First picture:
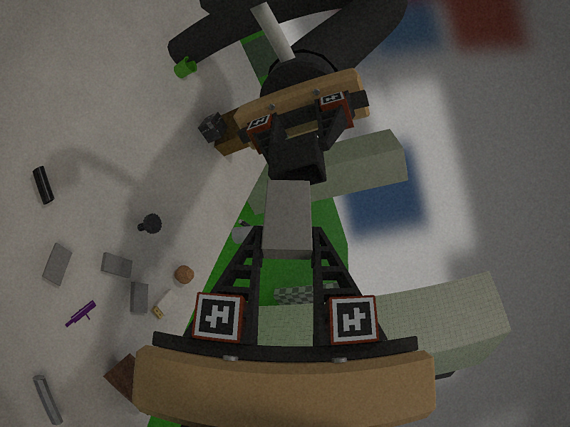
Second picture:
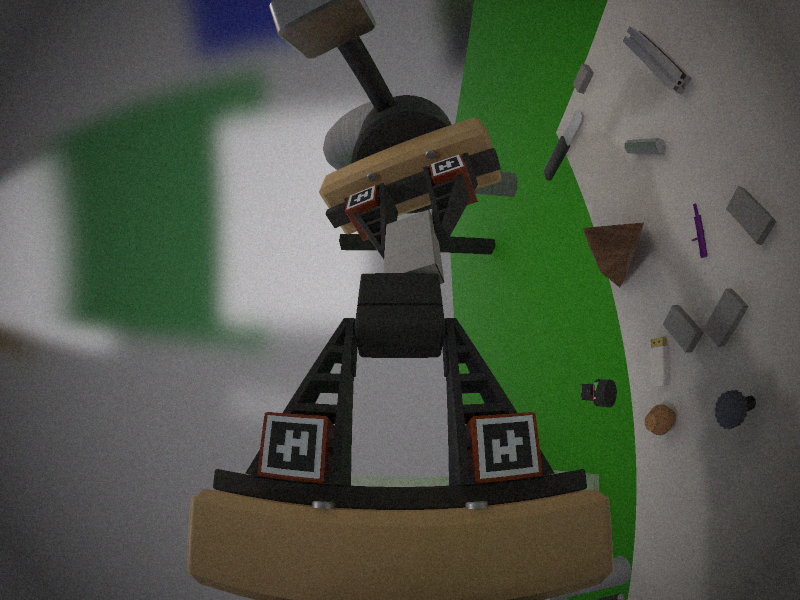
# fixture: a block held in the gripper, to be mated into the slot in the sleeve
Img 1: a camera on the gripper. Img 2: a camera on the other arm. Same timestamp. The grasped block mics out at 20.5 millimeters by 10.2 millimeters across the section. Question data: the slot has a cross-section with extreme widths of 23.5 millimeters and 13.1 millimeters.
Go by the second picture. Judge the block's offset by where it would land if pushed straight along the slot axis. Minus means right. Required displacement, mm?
5.0 mm
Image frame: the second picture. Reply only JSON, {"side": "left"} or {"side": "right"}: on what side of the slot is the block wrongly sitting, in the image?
{"side": "right"}
